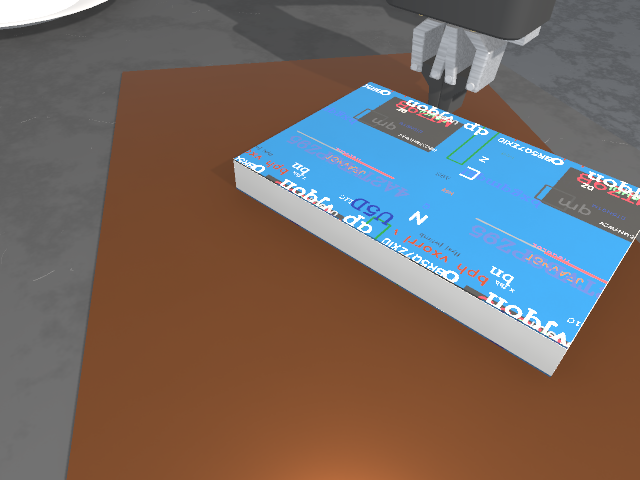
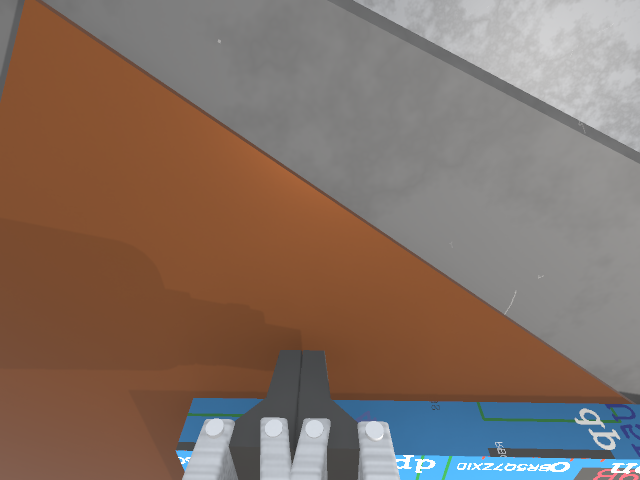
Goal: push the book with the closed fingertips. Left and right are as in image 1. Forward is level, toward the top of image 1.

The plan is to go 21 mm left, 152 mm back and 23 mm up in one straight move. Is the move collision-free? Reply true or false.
false
